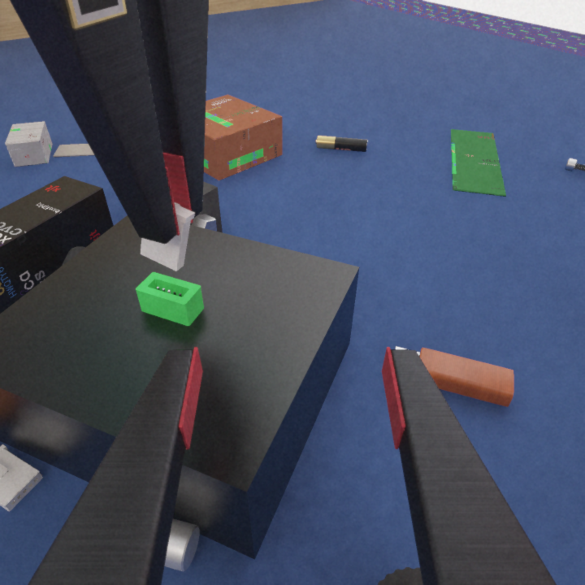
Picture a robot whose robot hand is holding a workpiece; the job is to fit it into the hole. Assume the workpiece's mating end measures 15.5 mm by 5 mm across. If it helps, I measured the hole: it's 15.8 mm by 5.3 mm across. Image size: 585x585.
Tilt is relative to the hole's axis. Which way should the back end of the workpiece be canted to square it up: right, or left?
It should be canted left.
